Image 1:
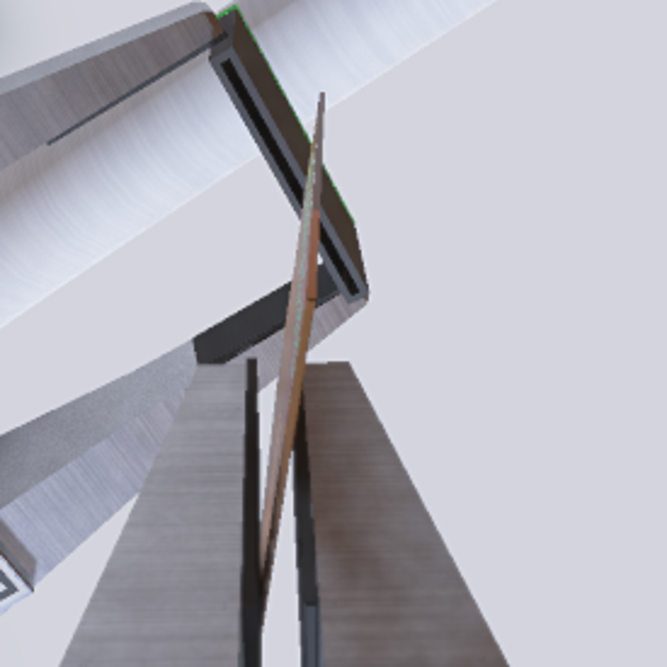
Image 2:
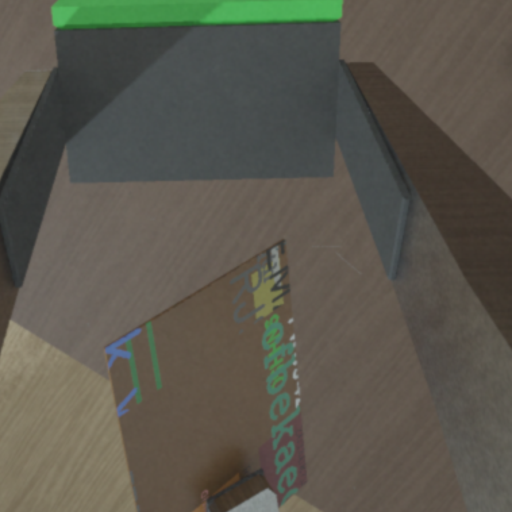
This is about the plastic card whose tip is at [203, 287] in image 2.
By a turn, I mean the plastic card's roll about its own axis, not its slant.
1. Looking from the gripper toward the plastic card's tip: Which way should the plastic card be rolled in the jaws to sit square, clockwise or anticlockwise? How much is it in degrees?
anticlockwise, 9 degrees
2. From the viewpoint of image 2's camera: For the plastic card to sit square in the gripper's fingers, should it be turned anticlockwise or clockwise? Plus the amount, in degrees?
clockwise, 9 degrees
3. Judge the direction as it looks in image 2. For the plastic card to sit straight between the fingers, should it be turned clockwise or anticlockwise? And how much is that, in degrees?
clockwise, 9 degrees
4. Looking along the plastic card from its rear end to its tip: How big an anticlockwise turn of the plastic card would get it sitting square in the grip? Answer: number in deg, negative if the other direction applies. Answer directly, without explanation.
9
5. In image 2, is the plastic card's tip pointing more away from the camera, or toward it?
toward
